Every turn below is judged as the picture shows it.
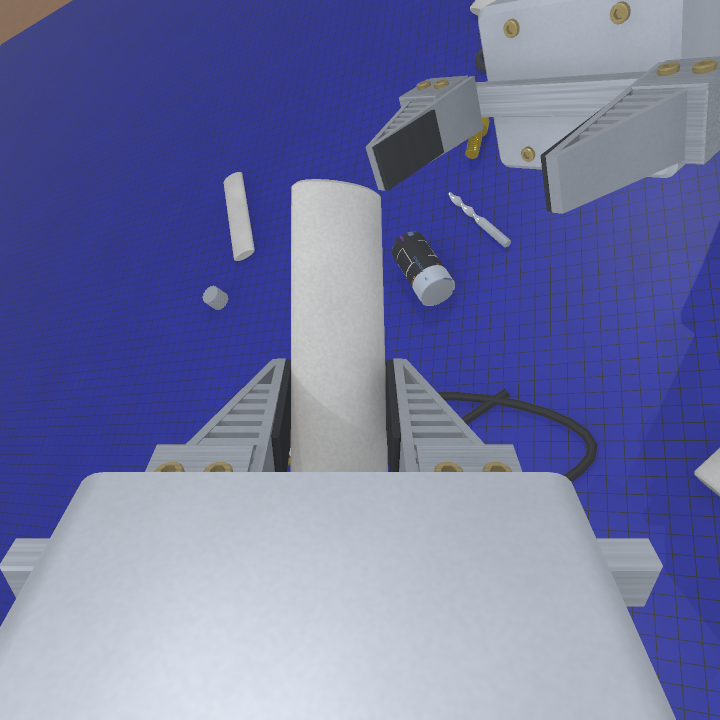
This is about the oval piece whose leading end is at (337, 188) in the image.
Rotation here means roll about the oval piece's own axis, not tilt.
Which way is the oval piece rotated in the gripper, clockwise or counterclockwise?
Clockwise
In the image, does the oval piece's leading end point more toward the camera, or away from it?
Away
